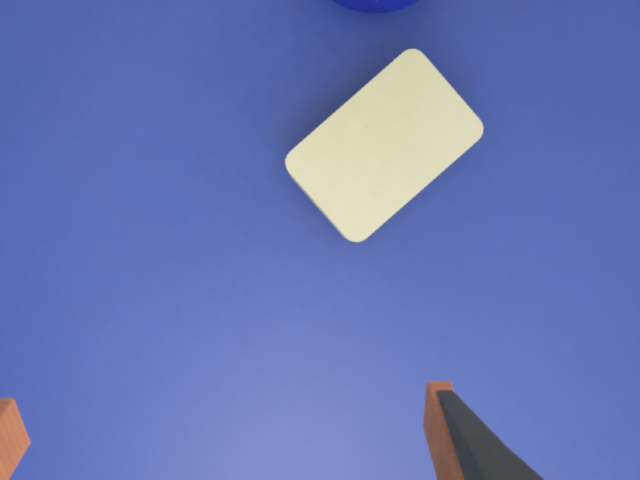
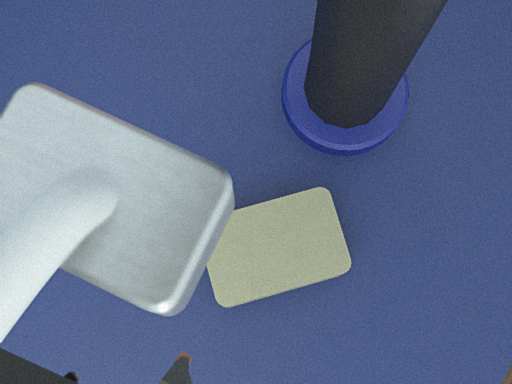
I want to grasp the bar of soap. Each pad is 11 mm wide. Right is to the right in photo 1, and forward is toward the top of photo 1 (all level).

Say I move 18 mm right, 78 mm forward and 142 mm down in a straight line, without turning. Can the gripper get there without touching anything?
Yes
